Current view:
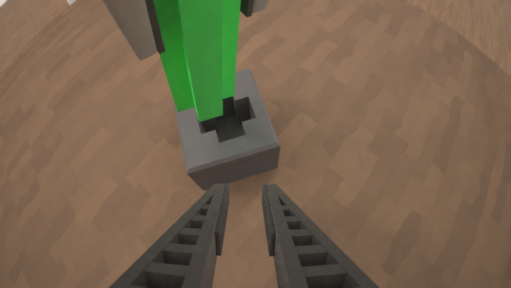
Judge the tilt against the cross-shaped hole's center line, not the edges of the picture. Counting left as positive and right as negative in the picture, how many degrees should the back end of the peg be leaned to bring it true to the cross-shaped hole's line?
7°
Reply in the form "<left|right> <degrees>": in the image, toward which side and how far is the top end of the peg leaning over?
right 7
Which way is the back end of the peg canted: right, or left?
It's canted right.
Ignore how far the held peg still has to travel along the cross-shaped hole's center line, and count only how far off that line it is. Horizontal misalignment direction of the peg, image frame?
left
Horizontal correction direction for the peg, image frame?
right
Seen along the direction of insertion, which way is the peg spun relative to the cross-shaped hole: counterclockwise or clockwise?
It's spun counterclockwise.
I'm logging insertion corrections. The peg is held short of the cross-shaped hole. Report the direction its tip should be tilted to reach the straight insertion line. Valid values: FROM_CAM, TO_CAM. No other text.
TO_CAM
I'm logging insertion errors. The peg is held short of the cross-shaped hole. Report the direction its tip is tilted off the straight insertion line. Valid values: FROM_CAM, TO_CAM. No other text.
FROM_CAM
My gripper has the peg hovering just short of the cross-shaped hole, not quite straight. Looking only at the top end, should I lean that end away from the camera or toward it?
Away from the camera.
